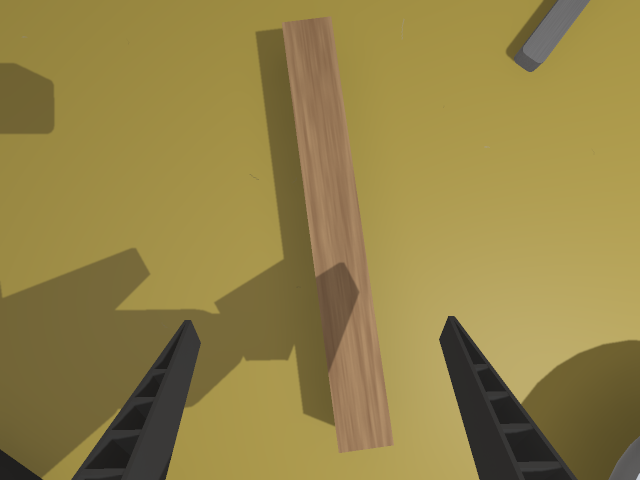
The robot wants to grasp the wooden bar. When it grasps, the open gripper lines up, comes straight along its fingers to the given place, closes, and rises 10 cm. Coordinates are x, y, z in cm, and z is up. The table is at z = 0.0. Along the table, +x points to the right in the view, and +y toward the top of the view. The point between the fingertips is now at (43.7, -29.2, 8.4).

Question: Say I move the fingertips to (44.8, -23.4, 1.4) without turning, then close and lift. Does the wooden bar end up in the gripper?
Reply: Yes.

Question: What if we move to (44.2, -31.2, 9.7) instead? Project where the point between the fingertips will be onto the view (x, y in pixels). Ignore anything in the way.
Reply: (333, 389)
